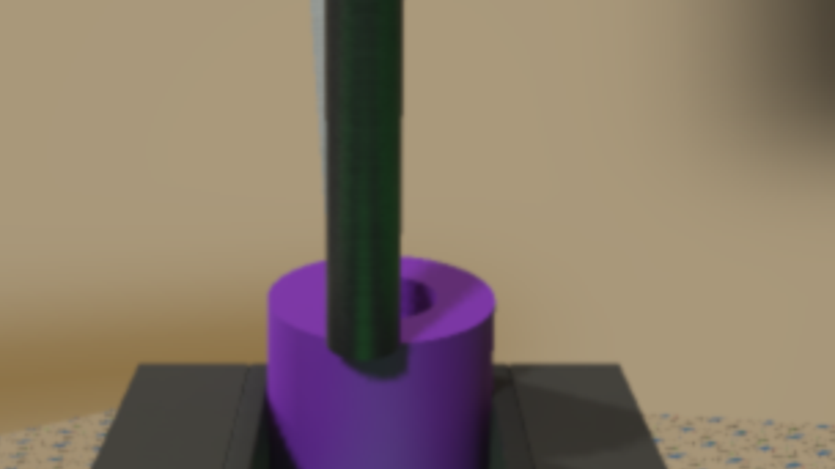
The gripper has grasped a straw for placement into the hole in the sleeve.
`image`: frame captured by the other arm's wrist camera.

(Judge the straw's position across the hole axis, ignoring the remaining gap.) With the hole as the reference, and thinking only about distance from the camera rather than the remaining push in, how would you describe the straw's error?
Closer to the camera than the target
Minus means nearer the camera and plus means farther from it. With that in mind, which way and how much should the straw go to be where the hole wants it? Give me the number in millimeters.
+9.5 mm
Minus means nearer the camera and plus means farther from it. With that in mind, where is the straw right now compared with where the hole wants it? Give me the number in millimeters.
-9.5 mm
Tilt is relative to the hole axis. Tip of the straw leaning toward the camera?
No
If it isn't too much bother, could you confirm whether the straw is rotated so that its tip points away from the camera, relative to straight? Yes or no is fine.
Yes
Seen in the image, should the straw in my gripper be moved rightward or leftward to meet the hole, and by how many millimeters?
Rightward, 1.4 mm
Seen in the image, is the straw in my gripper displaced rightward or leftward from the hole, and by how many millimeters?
Leftward, 1.4 mm
